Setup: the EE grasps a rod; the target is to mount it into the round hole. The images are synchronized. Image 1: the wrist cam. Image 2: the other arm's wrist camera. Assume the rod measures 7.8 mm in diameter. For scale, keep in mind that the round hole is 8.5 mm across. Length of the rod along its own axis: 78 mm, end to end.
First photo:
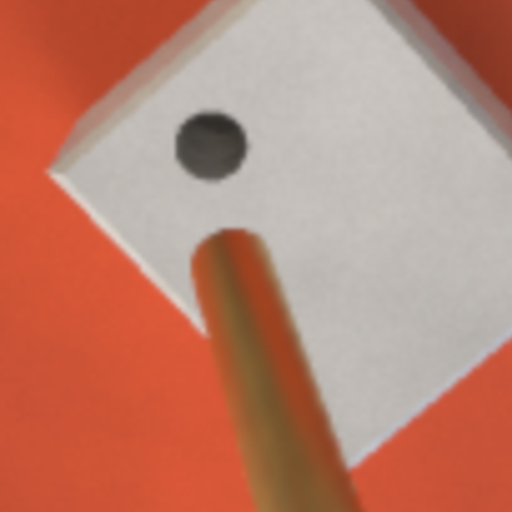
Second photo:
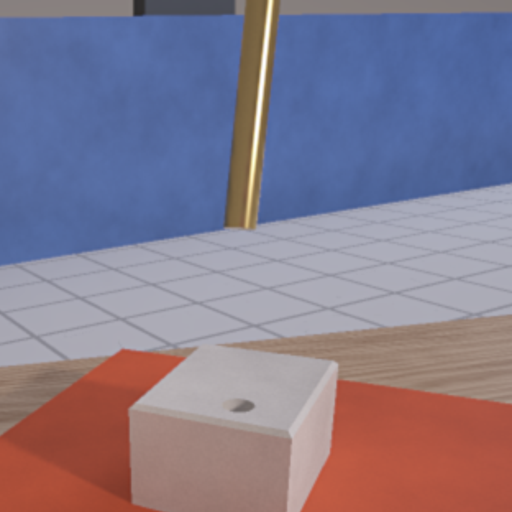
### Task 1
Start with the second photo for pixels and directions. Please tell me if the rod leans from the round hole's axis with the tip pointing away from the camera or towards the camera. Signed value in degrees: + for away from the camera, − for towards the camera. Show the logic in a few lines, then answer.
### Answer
If it were straight, the rod would be seen about 79° from end-on
It's seen about 94° from end-on
Its rear end leans 94 - 79 = 15° away from the camera, so its tip points towards the camera
So: -15
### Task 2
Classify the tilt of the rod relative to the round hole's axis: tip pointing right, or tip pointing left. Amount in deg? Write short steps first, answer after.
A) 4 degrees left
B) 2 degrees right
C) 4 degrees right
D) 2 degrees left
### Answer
Tip at (239, 228)
30 mm back along its center line: (253, 95)
If it were straight, that would be at (244, 91)
The difference has a component of 9.3 px right
At about 4.53 px/mm, that's 9.3 / 4.53 = 2.1 mm
Its rear end leans asin(2.1 / 30) = 4° that way, so its tip points left
So: A
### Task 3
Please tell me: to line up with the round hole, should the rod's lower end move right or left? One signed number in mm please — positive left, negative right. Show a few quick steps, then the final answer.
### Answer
Tip at (239, 228), round hole at (238, 405)
Gap along the axis ≈ 44.1 mm
Pushed straight in, it lands at (233, 397)
Its miss has a component of 4.7 px left
Scale that way ≈ 3.92 px/mm
Offset = 4.7 / 3.92 = 1.2 mm
So: -1.2
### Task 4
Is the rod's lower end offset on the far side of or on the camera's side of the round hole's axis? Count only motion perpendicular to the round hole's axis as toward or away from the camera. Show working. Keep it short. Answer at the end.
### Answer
The second photo: tip at (239, 228), round hole at (238, 405)
The first photo: tip at (231, 265), round hole at (211, 146)
Let g be the gap along the axis, d the offset away from the second photo's camera, and s the offset to the right in the second photo
s ≈ -1.2 mm
In the second photo it looks 41.9 mm out along the axis: 0.91 g + 0.42 d = 41.9
In the first photo it looks 4.7 mm across the axis (right is positive): 0.97 d - 0.26 s = 4.7
Solving: g = 44.0 mm, d = 4.5 mm
So: far side
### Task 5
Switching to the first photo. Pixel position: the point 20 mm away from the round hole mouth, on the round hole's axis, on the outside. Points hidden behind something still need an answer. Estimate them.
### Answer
(199, 188)
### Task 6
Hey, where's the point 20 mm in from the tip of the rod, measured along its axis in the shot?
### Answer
(265, 373)
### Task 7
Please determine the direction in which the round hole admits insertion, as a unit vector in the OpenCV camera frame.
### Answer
[-0.01, -0.22, 0.97]
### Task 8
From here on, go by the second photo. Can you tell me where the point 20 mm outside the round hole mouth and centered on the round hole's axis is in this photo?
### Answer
(240, 331)
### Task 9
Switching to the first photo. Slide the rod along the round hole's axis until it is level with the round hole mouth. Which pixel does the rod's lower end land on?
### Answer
(250, 156)
